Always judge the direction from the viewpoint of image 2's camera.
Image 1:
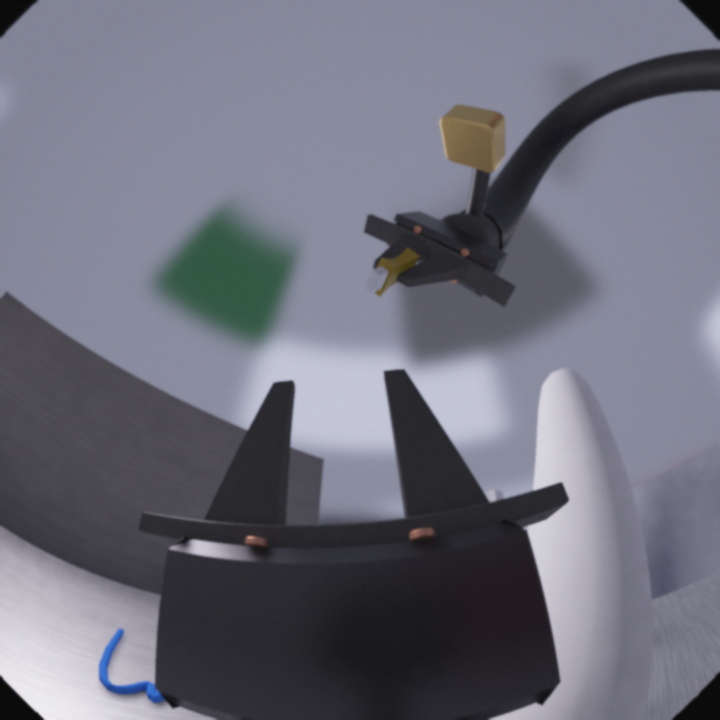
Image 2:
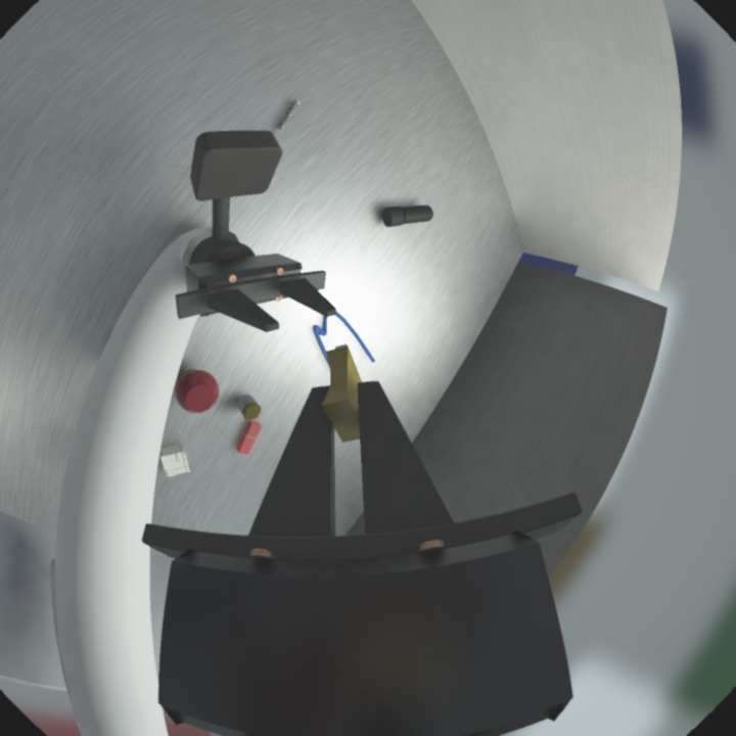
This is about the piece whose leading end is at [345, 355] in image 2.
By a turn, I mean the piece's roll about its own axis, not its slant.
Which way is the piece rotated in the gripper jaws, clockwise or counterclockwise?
Counterclockwise
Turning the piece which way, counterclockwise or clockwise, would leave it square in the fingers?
Clockwise
